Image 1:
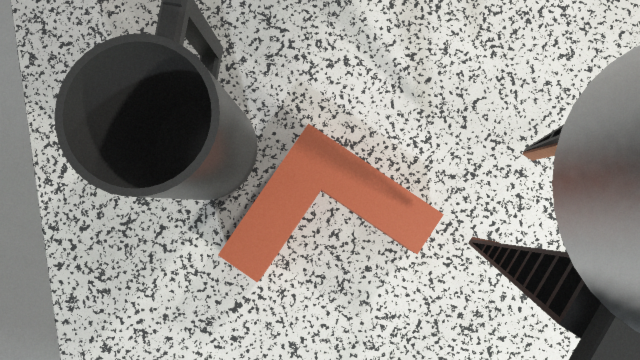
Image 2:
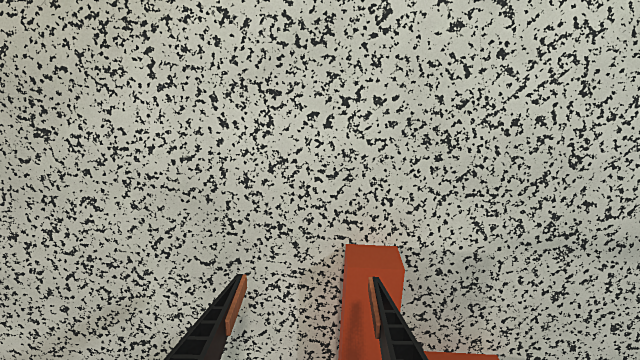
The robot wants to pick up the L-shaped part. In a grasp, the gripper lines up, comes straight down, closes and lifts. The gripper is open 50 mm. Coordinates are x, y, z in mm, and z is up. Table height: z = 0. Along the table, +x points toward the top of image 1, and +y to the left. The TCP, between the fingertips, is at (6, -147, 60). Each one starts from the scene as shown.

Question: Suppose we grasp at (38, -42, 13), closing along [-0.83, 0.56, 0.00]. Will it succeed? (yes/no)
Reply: no

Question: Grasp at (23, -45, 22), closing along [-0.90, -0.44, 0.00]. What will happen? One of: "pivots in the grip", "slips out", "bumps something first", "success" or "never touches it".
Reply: success

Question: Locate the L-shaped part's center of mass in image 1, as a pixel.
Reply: (324, 202)

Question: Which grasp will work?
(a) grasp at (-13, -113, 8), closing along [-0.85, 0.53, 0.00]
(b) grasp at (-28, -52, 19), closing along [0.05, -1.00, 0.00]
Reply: (a)

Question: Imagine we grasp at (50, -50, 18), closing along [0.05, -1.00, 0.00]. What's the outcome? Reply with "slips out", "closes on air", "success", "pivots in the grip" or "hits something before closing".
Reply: hits something before closing

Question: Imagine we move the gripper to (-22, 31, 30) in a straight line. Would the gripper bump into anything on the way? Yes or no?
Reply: Yes

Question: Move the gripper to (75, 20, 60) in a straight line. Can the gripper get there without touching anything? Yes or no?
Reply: No

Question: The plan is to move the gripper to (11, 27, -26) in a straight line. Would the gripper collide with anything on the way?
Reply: Yes
